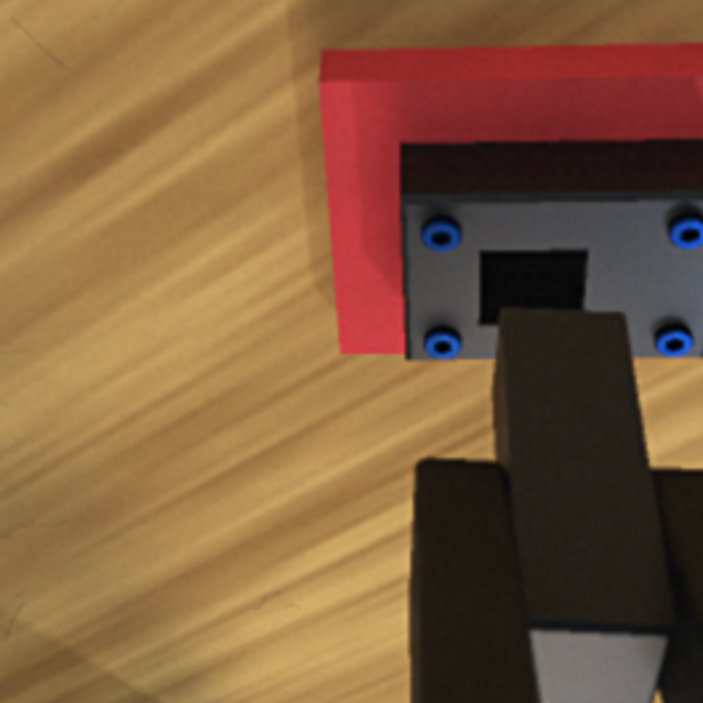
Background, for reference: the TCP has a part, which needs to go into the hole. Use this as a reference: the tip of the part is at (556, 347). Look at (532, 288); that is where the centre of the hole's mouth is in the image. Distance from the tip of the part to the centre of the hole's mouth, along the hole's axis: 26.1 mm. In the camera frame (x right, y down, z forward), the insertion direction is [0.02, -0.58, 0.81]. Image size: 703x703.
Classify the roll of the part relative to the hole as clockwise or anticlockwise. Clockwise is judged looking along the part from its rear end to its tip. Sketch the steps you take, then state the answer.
Across its tip, its midline runs from (502, 344) to (610, 349)
Matched to the hole, that would run from (501, 347) to (610, 347)
So it's rolled about 4° clockwise
Answer: Clockwise
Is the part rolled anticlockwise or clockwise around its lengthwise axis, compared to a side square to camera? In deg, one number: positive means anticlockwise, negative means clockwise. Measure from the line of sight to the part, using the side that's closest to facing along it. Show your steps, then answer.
Across its tip, its midline runs from (502, 344) to (610, 349)
Square to the camera, that would run from (502, 351) to (610, 343)
So it's rolled about 10° clockwise
Answer: -10
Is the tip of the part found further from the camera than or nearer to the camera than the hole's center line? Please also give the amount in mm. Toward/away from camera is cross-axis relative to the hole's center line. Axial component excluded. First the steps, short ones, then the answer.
Tip at (556, 347), hole at (532, 288)
Gap along the axis ≈ 26.1 mm
Pushed straight in, it lands at (538, 197)
Its miss has a component of 90.6 px nearer to the camera
Scale that way ≈ 5.45 px/mm
Offset = 90.6 / 5.45 = 16.6 mm
Answer: Nearer, 16.6 mm
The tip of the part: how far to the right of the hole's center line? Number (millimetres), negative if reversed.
2.1
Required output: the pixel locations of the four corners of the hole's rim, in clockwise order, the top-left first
(479, 250), (588, 249), (582, 325), (478, 326)
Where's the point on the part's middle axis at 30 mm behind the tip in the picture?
(580, 584)
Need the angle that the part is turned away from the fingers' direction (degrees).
25°
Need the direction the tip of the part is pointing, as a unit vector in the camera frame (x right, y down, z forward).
[0.03, -0.60, 0.80]
